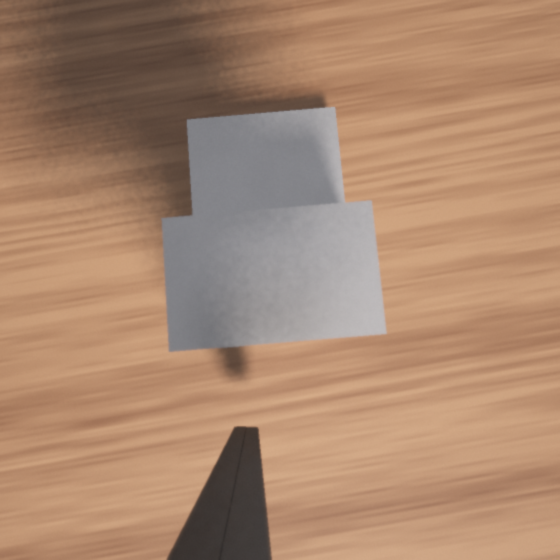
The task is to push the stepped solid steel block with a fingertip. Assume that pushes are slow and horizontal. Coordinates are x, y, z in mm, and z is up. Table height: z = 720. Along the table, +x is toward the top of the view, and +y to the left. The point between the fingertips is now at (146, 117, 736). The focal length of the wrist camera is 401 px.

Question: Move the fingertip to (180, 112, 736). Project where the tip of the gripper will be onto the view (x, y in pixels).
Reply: (263, 315)

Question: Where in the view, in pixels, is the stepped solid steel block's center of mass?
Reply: (272, 256)

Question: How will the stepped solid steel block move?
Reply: It slides along with almost no turn.
